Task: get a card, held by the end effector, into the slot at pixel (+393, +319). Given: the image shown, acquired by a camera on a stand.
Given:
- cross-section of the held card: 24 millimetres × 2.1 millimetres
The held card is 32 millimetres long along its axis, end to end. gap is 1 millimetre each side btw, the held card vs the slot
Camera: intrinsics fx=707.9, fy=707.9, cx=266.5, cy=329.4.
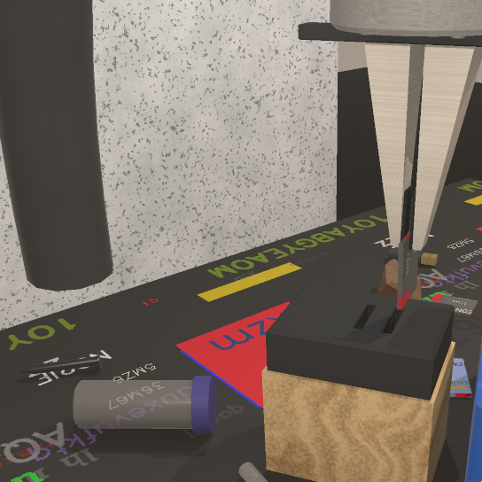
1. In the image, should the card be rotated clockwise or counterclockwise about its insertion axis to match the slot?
counterclockwise
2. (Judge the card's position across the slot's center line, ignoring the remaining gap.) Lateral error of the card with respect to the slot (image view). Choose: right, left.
Right
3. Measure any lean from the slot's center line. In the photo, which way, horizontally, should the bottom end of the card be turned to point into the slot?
Left
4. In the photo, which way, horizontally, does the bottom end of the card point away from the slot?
Right
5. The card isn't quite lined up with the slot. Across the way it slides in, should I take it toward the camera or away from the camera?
toward
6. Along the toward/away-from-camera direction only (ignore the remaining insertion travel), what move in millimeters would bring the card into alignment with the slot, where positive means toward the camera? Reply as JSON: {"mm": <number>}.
{"mm": 3.3}
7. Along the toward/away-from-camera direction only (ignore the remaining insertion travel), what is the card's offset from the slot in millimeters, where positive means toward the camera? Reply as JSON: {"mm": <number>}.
{"mm": -3.3}
